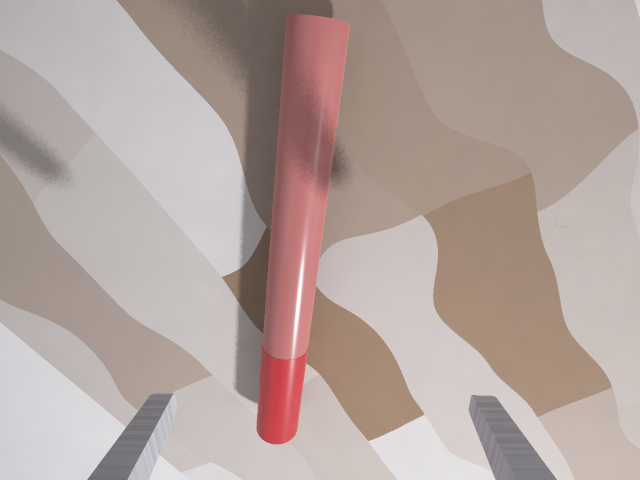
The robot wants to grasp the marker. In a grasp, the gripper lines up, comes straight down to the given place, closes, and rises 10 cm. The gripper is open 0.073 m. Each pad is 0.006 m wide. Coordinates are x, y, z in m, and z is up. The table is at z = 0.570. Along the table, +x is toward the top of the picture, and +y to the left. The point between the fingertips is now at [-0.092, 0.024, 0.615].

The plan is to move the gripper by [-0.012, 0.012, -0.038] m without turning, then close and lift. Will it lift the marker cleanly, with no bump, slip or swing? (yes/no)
yes
